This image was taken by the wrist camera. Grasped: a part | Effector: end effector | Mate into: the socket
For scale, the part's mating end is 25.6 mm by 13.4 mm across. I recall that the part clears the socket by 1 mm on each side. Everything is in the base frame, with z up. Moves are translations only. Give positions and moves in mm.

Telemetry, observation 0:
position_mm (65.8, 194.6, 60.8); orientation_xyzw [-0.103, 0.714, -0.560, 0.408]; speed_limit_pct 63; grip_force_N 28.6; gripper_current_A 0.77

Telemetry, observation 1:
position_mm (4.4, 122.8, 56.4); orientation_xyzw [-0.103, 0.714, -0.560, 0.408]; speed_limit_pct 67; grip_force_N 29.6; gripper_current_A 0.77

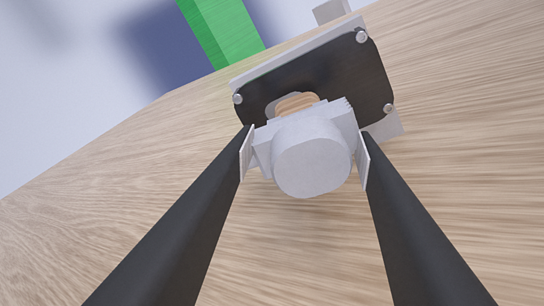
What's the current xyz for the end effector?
(4.4, 122.8, 56.4)
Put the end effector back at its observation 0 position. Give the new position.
(65.8, 194.6, 60.8)
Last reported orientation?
[-0.103, 0.714, -0.560, 0.408]
